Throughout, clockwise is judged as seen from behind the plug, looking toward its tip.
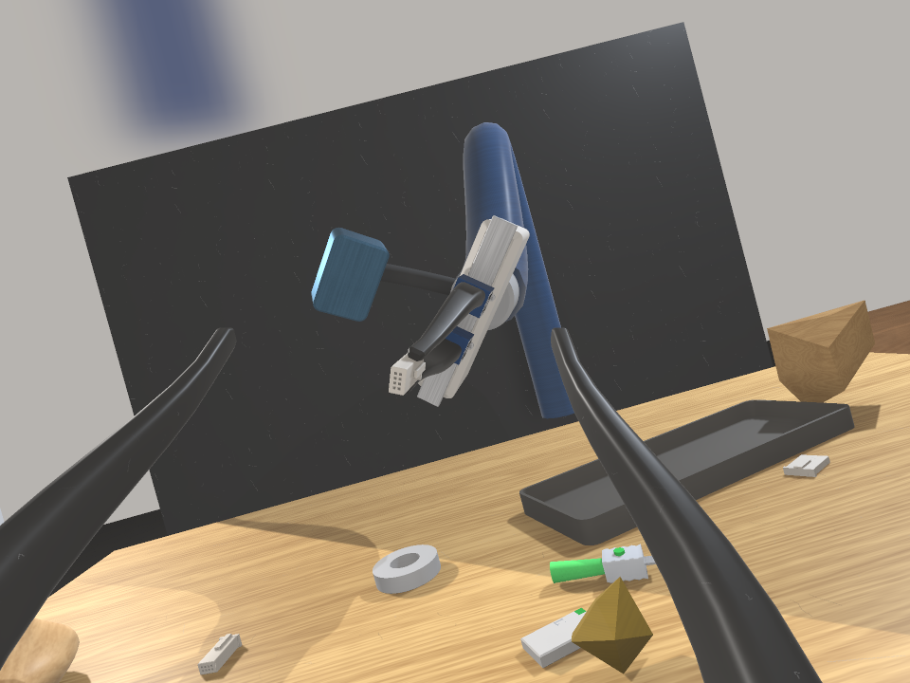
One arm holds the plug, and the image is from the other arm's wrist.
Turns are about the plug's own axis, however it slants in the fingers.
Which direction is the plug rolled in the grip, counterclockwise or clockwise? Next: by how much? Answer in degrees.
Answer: clockwise, 15.4°
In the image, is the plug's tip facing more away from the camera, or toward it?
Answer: toward
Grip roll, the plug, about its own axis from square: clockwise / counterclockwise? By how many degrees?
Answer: clockwise, 15.4°
